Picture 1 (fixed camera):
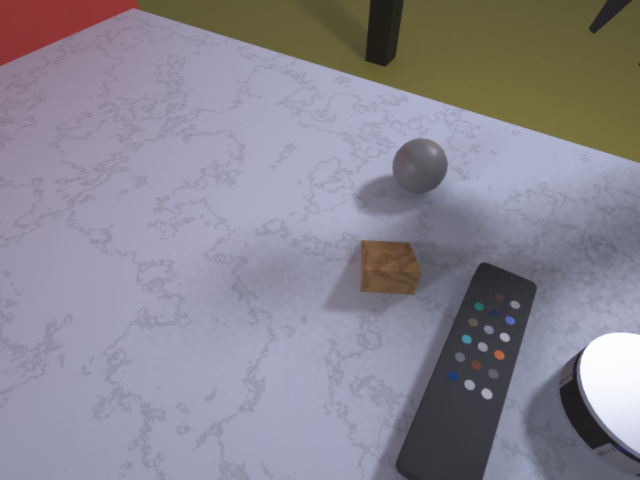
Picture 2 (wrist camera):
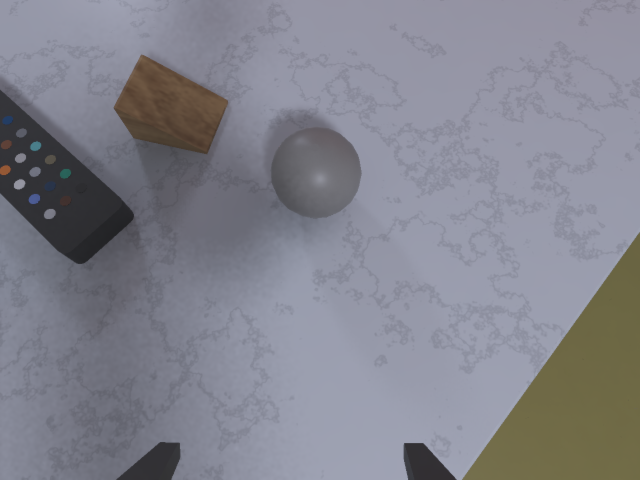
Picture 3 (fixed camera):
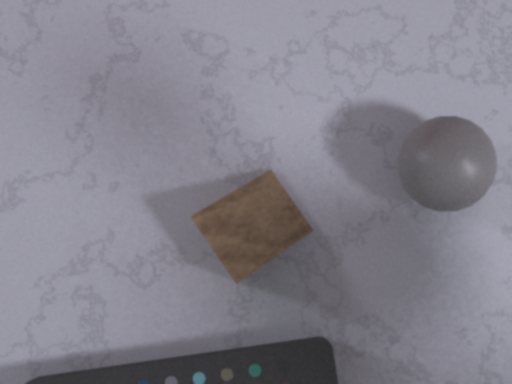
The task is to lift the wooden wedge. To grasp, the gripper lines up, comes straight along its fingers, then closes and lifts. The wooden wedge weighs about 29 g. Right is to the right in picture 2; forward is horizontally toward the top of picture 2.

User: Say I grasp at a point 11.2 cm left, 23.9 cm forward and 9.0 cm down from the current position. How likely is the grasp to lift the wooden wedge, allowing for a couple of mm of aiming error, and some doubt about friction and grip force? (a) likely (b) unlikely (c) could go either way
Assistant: b
